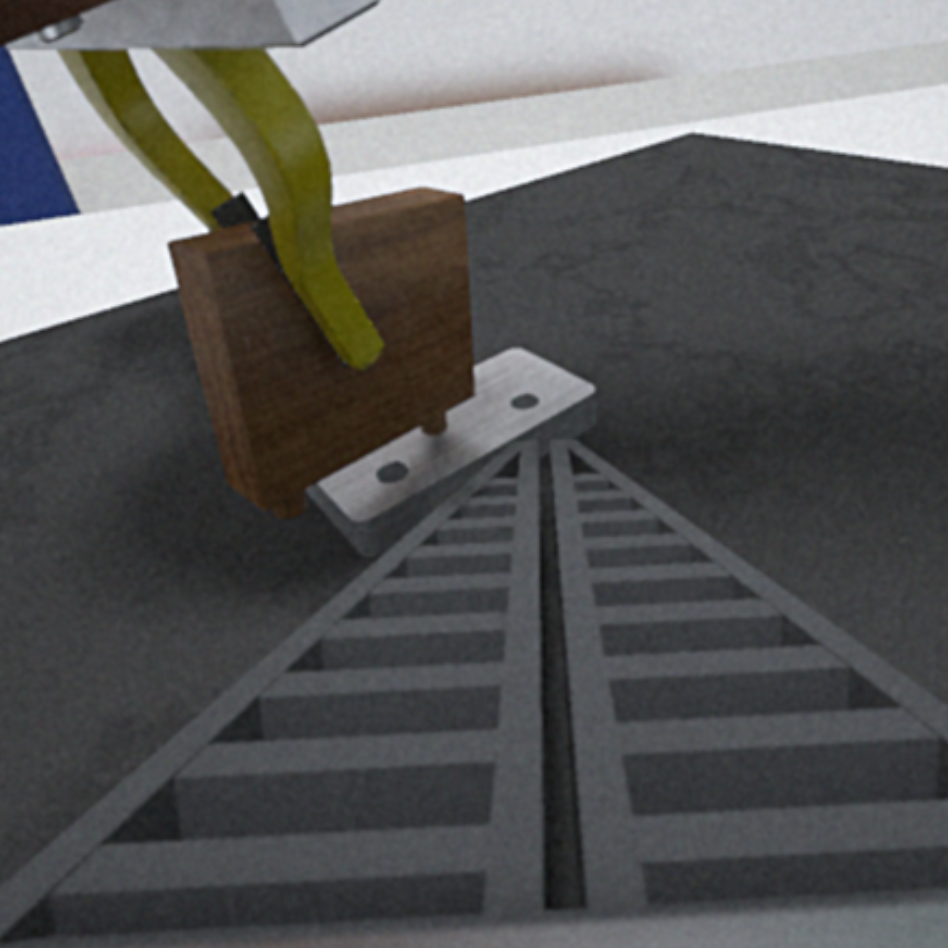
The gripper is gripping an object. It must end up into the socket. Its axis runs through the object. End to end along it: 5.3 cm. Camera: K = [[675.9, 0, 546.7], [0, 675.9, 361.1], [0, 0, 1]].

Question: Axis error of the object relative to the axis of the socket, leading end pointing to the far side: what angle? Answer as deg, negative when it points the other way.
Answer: -2.5
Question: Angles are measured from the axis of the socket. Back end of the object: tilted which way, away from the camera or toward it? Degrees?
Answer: Away from the camera, 2.5°
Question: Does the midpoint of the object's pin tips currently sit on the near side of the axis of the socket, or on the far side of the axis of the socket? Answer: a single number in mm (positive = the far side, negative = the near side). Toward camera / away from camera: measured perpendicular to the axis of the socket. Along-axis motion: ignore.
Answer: -8.2
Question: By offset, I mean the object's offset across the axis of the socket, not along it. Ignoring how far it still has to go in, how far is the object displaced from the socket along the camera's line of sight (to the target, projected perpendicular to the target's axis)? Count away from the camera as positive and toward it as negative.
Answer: -8.2 mm
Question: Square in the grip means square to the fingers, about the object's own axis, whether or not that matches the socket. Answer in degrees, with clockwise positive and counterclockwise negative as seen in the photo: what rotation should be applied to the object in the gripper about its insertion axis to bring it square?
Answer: +5.2°
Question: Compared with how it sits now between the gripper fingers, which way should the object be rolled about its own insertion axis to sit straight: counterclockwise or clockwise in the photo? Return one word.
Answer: clockwise
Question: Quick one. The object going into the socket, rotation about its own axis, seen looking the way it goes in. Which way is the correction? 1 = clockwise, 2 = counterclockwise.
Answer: 1
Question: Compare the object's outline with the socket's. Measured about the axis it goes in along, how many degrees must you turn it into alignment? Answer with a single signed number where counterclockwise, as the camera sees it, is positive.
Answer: -10.8 degrees
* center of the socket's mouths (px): [462, 434]
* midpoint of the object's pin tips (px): [369, 467]
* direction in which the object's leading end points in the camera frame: [0.00, 0.90, 0.44]
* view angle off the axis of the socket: 54.8 degrees
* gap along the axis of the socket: 3.3 mm
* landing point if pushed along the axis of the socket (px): [372, 479]
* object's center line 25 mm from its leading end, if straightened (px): [341, 364]
